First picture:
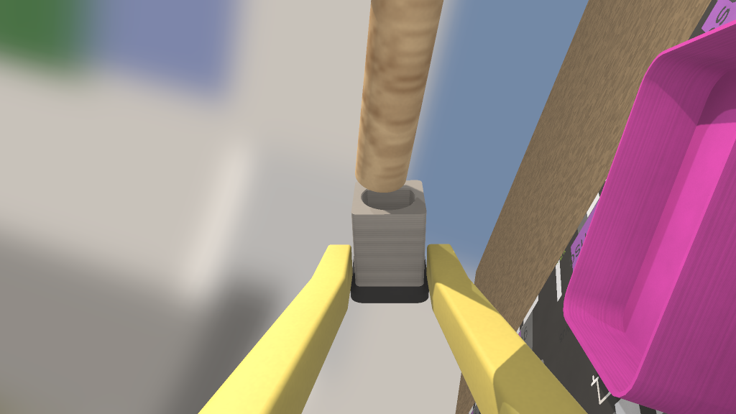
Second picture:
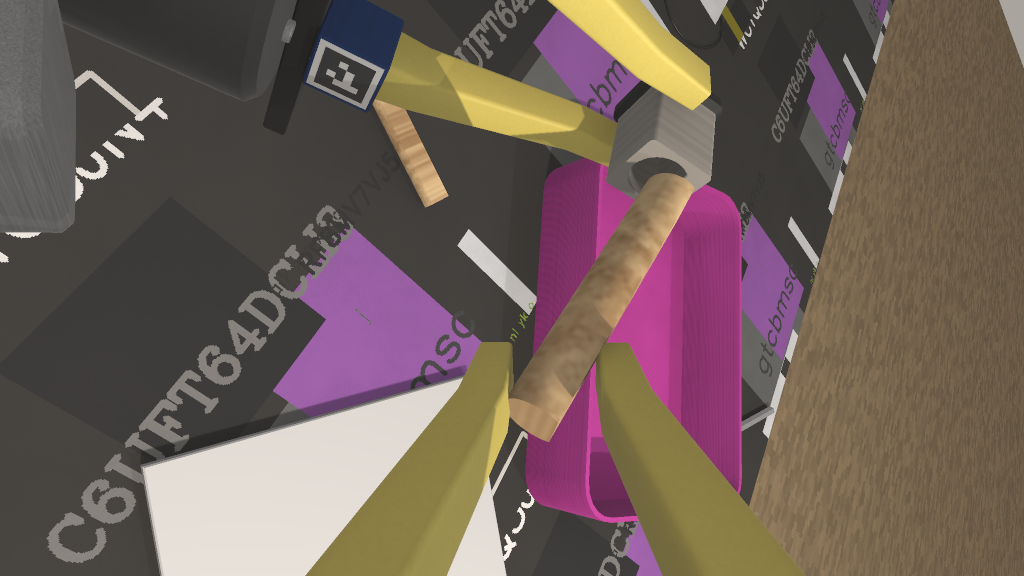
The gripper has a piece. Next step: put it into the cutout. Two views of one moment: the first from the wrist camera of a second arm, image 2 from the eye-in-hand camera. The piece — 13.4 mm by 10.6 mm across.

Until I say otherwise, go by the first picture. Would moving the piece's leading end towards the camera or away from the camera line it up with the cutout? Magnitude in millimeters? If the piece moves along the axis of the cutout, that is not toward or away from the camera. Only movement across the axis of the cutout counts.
3 mm towards
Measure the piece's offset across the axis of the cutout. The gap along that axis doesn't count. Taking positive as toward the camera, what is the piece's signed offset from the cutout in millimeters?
-3 mm
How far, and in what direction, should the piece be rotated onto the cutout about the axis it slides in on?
24 degrees clockwise
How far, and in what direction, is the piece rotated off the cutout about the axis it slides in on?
24 degrees counterclockwise
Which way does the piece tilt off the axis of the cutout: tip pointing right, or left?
left
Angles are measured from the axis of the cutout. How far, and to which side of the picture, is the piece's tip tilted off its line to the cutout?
7° to the left
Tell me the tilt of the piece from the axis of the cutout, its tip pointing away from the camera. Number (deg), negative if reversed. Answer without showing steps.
16
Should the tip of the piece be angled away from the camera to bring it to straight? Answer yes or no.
no
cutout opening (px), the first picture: (388, 196)
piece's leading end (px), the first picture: (380, 174)
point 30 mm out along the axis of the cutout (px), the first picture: (387, 78)
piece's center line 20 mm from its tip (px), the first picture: (390, 108)
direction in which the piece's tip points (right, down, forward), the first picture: [-0.09, 0.69, 0.71]
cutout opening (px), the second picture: (657, 179)
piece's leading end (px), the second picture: (671, 196)
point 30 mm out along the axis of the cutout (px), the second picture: (642, 280)
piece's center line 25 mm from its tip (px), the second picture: (627, 269)
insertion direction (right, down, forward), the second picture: [0.23, -0.81, 0.54]
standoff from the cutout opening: 5 mm
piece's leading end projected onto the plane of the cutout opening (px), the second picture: (673, 182)
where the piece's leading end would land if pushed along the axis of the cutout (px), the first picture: (381, 190)
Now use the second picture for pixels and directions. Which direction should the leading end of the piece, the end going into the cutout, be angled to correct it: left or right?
left
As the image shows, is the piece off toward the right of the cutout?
Yes
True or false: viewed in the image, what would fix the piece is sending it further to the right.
False
